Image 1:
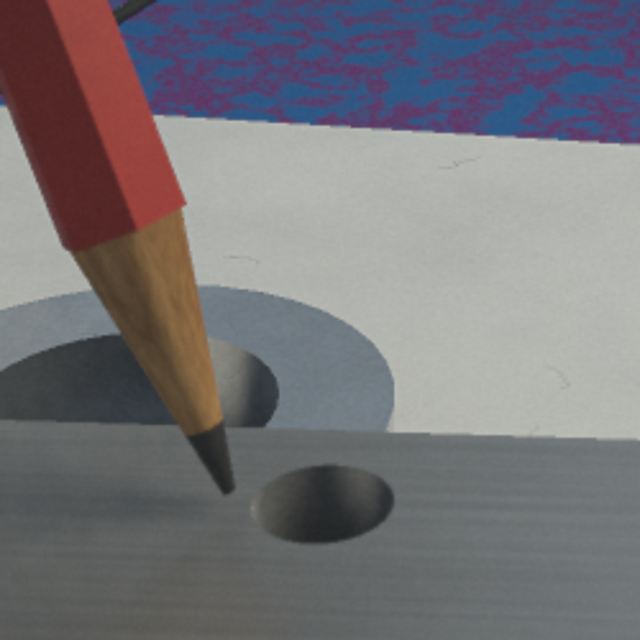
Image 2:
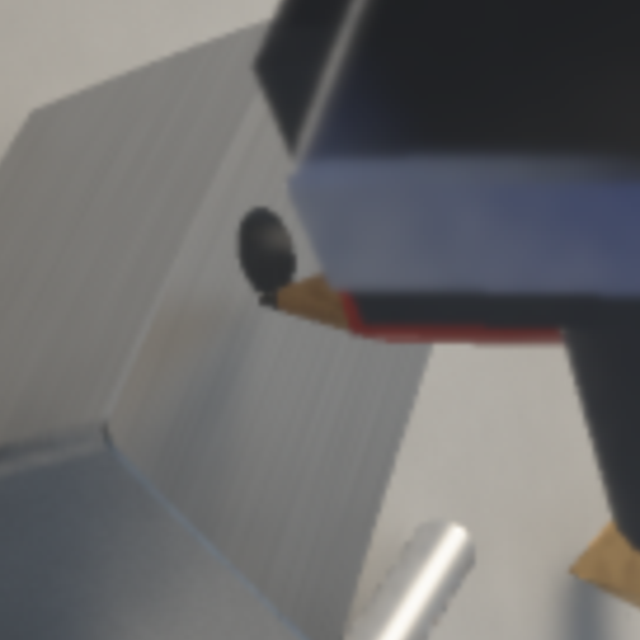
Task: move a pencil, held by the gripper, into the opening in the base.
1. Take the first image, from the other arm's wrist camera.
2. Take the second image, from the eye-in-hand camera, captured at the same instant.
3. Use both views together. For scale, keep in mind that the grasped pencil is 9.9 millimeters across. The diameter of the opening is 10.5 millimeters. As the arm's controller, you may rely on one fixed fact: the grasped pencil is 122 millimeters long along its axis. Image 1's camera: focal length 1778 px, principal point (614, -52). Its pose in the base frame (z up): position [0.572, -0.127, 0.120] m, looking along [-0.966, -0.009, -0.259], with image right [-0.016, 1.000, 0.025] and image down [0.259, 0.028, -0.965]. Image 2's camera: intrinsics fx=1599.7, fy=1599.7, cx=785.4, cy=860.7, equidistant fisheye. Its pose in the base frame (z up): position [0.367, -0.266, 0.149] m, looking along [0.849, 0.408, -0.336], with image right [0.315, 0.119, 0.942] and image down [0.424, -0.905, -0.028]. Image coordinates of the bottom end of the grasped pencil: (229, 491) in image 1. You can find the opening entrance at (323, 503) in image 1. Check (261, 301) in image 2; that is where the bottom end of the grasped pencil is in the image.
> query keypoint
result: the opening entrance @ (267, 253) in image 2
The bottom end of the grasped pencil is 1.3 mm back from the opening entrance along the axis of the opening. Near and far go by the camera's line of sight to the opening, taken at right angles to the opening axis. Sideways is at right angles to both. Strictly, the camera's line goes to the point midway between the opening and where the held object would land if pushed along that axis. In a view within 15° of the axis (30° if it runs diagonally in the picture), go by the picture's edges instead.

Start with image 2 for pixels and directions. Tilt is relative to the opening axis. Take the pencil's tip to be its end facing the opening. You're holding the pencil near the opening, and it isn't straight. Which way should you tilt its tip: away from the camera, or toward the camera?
toward
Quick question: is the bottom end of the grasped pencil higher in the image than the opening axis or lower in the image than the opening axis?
Lower
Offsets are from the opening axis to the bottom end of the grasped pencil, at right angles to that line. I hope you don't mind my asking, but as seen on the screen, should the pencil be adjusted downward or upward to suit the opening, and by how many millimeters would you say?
Upward, 4.9 mm
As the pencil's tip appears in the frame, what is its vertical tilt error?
Tip tilted up
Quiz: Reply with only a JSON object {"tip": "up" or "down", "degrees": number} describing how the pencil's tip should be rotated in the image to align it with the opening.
{"tip": "down", "degrees": 6}
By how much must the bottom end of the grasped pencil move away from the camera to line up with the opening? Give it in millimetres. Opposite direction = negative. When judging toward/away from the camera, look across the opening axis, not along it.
4.8
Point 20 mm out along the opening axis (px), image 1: (318, 256)
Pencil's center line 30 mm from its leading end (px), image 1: (81, 115)
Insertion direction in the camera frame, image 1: [-0.03, 0.97, 0.26]
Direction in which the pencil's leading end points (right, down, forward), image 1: [0.34, 0.94, 0.08]
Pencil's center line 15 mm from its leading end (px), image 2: (341, 297)
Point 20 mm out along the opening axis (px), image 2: (422, 212)
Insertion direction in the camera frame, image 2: [-0.94, 0.03, 0.34]
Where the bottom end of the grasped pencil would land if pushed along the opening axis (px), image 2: (252, 303)
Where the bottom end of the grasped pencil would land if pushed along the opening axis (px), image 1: (229, 506)
